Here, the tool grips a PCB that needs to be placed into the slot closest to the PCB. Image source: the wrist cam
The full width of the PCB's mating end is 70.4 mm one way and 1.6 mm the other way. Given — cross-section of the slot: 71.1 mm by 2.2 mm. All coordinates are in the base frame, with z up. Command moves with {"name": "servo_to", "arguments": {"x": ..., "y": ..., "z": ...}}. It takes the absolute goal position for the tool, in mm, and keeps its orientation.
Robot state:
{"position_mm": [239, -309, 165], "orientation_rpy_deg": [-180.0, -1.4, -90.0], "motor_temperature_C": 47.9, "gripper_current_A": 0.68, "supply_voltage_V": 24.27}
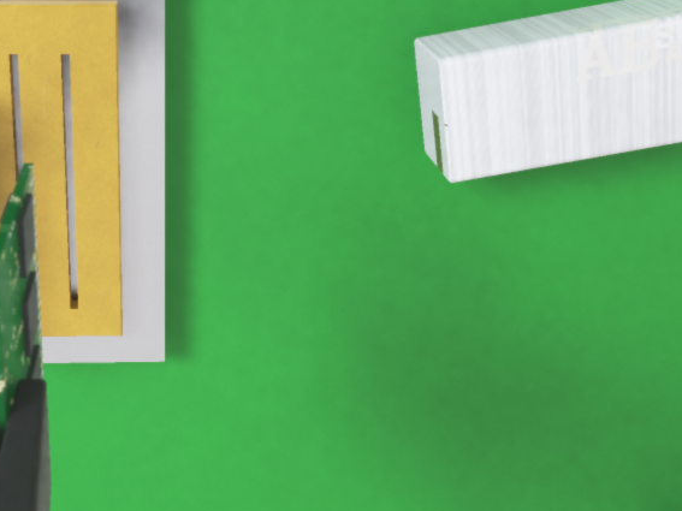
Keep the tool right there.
{"name": "servo_to", "arguments": {"x": 239, "y": -309, "z": 165}}
